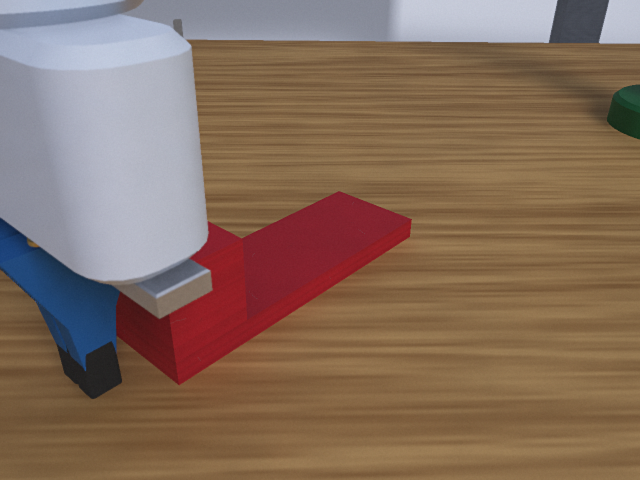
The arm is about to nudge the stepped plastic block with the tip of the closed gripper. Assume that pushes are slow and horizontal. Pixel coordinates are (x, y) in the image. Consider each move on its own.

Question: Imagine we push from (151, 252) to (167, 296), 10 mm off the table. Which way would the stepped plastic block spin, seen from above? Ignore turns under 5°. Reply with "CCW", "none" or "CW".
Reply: CCW

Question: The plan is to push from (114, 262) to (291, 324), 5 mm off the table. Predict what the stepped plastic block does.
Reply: It slides, and turns counterclockwise by about 35° (seen from above).

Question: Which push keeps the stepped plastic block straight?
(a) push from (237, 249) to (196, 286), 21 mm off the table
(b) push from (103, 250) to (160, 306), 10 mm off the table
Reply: (a)

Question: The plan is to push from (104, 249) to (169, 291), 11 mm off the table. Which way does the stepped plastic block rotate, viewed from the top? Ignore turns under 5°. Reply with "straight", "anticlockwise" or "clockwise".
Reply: anticlockwise

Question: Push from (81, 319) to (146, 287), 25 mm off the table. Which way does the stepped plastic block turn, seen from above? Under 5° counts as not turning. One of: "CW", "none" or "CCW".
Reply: none

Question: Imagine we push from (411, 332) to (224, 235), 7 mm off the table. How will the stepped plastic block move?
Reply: It slides, and turns counterclockwise by about 55° (seen from above).

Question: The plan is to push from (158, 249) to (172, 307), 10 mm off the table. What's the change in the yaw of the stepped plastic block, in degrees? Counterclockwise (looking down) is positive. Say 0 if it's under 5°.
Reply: 26

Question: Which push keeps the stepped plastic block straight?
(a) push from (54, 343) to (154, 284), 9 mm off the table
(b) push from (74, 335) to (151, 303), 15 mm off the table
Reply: (b)

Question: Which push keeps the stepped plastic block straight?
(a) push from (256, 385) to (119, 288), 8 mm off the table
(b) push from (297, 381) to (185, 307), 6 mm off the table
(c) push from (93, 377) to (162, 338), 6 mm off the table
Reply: (c)
